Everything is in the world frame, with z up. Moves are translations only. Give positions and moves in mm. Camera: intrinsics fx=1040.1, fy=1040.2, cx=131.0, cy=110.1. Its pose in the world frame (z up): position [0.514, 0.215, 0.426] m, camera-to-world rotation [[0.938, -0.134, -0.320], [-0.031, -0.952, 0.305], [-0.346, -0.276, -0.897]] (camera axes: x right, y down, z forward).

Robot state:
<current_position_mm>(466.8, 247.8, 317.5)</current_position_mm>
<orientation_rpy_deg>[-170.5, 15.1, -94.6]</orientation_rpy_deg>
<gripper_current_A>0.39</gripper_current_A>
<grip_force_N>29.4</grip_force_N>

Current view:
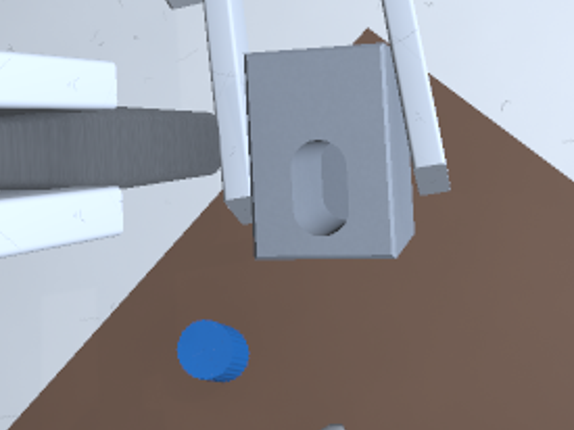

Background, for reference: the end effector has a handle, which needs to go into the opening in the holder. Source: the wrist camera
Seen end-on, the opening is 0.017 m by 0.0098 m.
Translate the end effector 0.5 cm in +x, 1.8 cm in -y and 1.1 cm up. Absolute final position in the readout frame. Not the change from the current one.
(471.8, 229.8, 328.5)
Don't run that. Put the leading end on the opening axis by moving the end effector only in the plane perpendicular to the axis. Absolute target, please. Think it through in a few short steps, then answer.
Now at (466.8, 247.8, 317.5)
Move by (18.2, -9.9, -2.7)
x: 466.8 + 18.2 = 485.0
y: 247.8 - 9.9 = 237.9
z: 317.5 - 2.7 = 314.8
So: (485.0, 237.9, 314.8)
